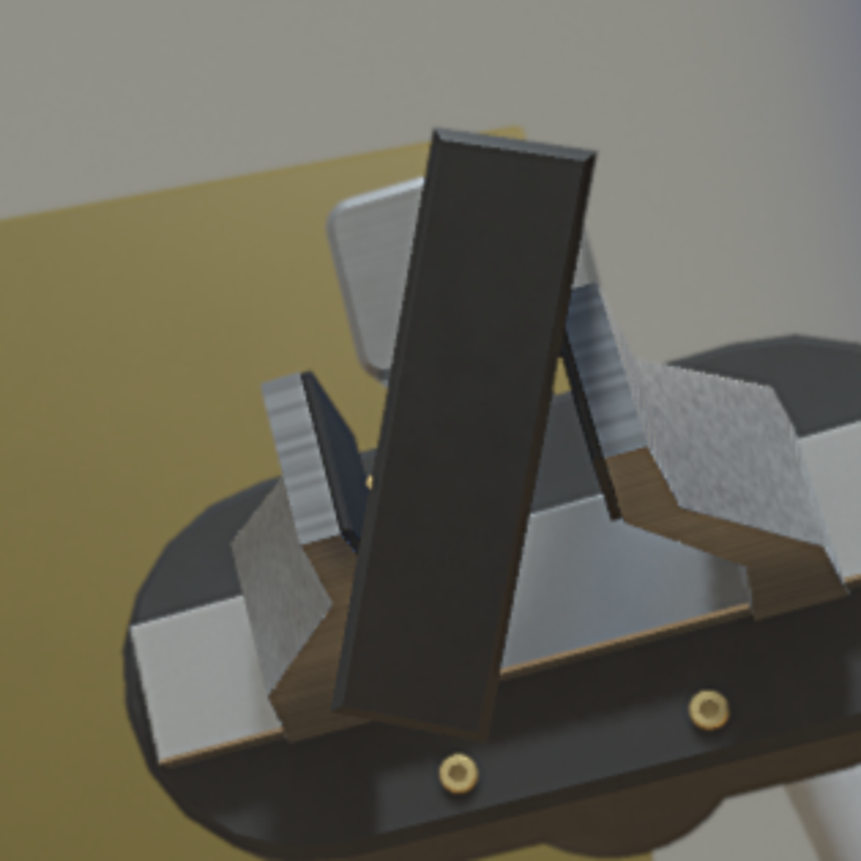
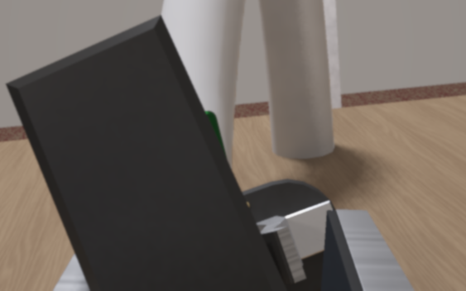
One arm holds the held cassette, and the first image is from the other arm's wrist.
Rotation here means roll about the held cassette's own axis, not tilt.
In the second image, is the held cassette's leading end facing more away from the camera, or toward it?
away

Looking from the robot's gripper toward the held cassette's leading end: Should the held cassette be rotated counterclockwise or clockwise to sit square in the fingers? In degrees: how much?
clockwise, 27°

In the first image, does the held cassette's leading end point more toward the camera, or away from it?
toward

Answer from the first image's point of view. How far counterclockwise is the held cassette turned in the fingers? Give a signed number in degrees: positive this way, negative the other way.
-27

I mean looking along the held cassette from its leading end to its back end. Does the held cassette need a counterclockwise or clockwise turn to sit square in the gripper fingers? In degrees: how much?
counterclockwise, 27°
